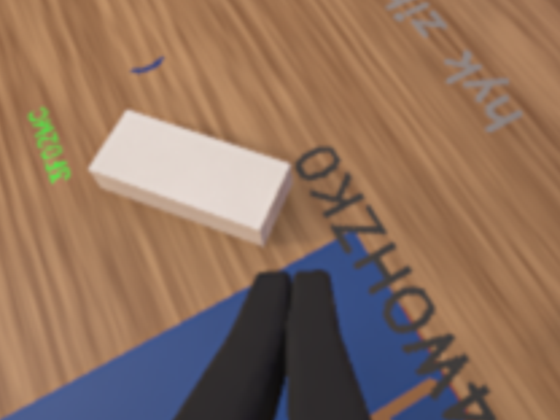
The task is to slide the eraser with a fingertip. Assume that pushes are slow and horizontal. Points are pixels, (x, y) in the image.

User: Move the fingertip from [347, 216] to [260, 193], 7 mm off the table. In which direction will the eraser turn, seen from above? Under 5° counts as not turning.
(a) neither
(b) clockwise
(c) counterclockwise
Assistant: a
